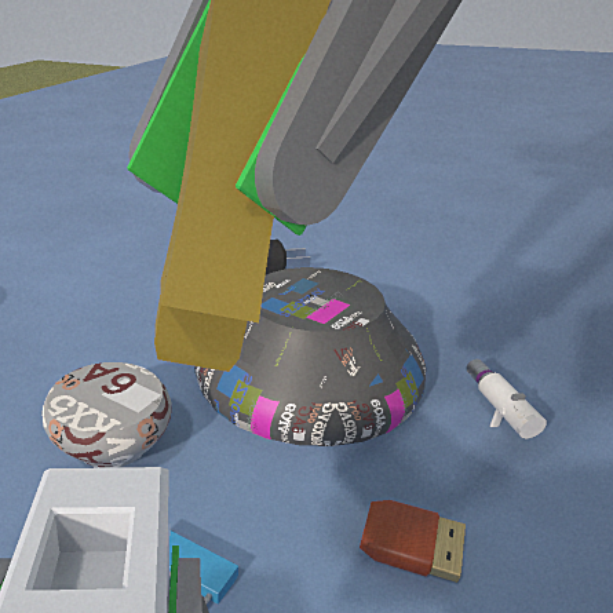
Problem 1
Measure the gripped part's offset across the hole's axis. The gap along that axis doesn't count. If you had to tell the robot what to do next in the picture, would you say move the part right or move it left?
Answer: I'd say move it left.
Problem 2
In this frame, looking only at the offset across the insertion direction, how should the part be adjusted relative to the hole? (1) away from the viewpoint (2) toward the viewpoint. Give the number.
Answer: 2
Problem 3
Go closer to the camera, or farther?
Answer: Closer.
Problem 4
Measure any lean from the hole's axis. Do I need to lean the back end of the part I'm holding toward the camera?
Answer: Yes.
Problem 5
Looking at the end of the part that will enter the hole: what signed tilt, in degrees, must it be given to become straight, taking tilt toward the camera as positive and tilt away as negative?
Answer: -8°
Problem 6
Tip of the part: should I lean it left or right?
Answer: Right.
